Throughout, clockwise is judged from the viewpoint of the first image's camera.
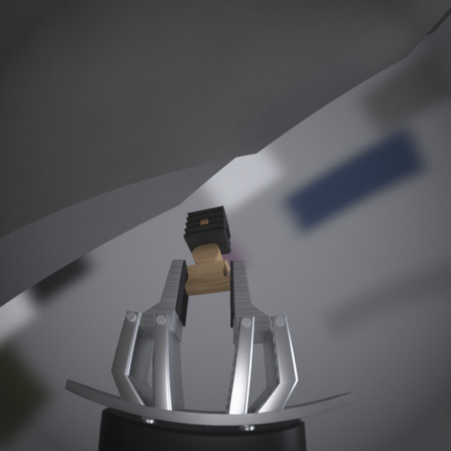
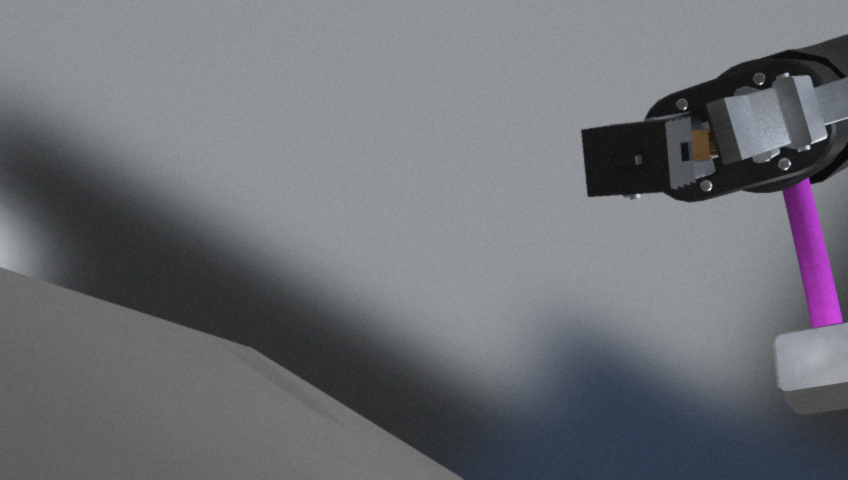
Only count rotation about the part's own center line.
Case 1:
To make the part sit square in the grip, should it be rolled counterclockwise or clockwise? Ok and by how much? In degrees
clockwise, 12°

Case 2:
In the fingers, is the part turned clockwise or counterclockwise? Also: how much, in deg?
counterclockwise, 12°
